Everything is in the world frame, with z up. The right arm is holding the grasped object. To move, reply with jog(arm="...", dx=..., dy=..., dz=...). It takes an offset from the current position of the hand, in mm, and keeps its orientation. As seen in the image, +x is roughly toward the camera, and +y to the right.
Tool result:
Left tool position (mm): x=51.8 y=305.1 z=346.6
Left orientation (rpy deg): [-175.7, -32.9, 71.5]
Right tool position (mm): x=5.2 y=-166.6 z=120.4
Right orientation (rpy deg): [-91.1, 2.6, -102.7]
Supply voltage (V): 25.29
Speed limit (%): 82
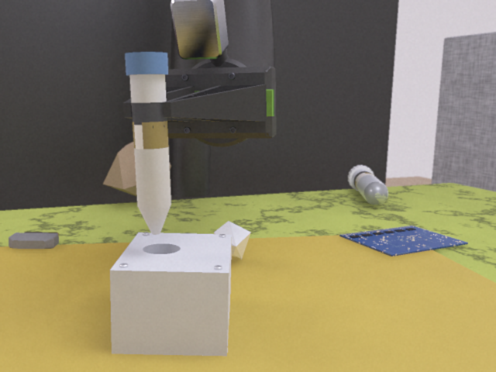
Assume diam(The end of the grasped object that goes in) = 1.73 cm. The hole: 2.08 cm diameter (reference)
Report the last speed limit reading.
82%

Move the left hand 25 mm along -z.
jog(arm="left", dx=0.0, dy=0.0, dz=-25.0)
